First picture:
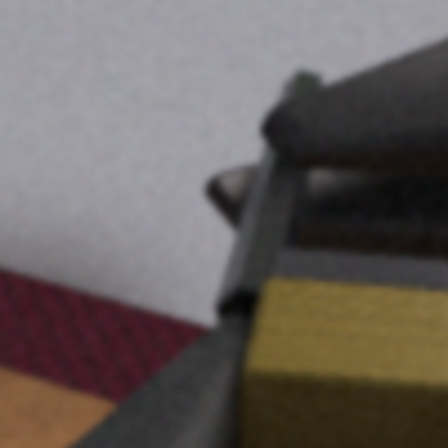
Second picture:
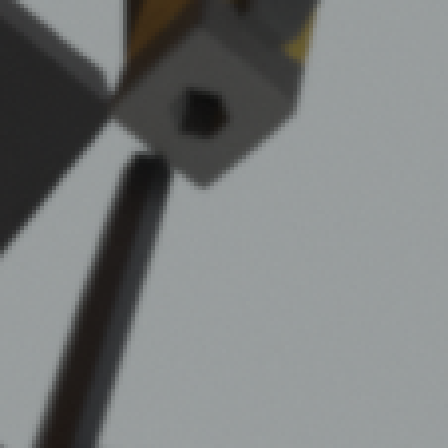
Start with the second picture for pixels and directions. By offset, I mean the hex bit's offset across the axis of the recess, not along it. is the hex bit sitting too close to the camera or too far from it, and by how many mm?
too far from the camera, 6.9 mm
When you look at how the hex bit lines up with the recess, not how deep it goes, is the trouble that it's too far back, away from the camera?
Yes
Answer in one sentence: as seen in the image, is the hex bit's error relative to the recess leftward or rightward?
Its error is leftward.
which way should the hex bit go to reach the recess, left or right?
right
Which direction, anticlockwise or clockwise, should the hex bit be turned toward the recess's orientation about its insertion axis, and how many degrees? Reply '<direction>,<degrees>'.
clockwise,11
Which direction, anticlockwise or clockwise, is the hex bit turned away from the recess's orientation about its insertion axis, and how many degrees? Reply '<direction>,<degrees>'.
anticlockwise,11
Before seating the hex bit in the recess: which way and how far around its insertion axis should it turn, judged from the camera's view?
clockwise 11°
